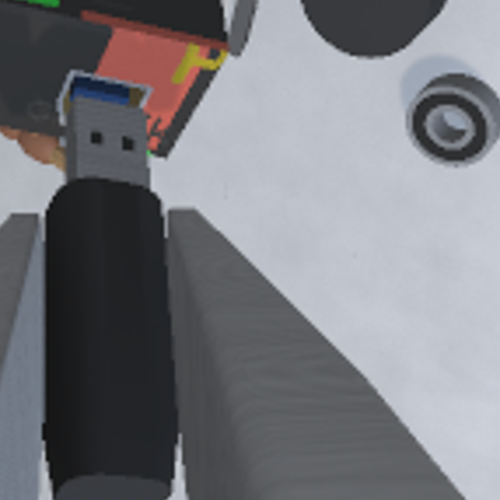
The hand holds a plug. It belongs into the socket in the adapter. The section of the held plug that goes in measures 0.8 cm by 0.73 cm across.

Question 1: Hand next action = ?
It's lined up and straight, so guide it straight in.
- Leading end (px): (100, 122)
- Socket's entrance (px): (100, 104)
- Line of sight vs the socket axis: 47.6 degrees
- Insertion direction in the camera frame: [-0.02, -0.81, 0.59]
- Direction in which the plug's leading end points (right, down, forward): [-0.02, -0.81, 0.59]
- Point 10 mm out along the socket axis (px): (102, 174)
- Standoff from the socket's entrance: 2.5 mm
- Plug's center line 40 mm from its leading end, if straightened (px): (110, 462)
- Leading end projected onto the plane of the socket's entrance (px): (99, 105)
